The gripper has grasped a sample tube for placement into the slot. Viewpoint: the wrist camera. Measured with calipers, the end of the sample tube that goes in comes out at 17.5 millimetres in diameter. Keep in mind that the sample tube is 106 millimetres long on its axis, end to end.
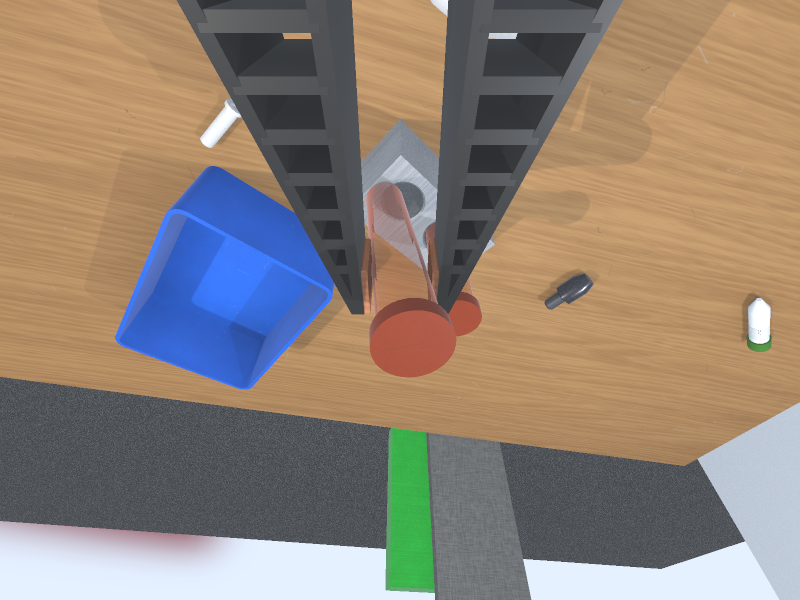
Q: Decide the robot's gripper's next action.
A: Swing the sample tube's back end 5.4° left and 9.5° away from the camera, pivoting on its tip. Shift the sample tube 8.9 mm right and 2.0 mm away from the camera. Then guide it straight in.
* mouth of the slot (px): (403,202)
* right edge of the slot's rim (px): (423,203)
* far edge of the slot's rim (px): (402,220)
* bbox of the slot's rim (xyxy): [382, 183, 423, 220]
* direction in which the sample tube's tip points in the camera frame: [-0.10, -0.55, 0.83]
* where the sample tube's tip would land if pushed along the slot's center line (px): (384,198)
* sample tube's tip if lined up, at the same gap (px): (403,204)
